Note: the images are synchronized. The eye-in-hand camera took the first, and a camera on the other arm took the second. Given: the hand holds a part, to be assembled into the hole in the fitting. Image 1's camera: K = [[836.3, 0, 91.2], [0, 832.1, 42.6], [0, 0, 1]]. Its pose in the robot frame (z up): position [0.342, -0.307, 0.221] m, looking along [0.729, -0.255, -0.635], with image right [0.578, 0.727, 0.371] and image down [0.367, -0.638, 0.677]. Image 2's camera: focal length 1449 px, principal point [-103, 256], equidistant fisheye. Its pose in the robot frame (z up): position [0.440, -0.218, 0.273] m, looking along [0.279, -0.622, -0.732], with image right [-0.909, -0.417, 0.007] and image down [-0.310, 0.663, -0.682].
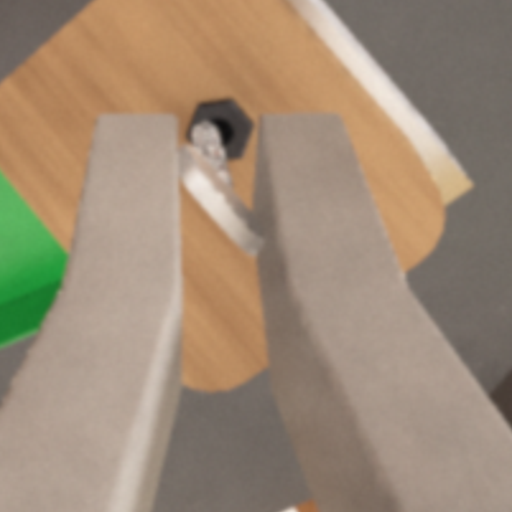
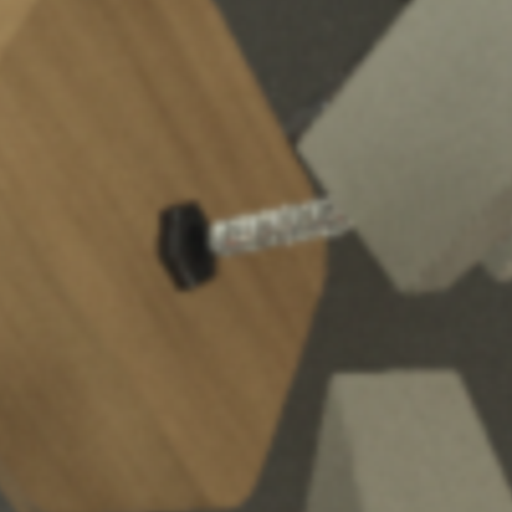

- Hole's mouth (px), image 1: [219, 132]
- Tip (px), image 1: [205, 135]
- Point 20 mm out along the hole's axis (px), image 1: [203, 162]
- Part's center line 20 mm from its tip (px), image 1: [212, 168]
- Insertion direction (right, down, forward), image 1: [0.25, -0.10, 0.96]
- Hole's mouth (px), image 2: [197, 243]
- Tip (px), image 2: [219, 239]
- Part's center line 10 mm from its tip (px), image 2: [288, 225]
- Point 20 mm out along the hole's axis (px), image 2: [354, 214]
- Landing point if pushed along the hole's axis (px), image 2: [205, 242]
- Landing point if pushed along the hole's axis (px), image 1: [206, 132]
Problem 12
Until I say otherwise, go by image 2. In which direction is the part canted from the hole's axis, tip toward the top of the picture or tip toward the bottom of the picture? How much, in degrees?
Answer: Down, 1 deg
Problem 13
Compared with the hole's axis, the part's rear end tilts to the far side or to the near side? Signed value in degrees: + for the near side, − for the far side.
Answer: 10
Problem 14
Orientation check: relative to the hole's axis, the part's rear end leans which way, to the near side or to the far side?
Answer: Near side
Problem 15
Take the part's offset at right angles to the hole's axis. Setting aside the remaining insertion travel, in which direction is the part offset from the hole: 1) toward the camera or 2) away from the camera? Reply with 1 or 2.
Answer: 2
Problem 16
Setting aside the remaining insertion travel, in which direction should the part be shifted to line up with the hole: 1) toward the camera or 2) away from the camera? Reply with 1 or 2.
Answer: 1
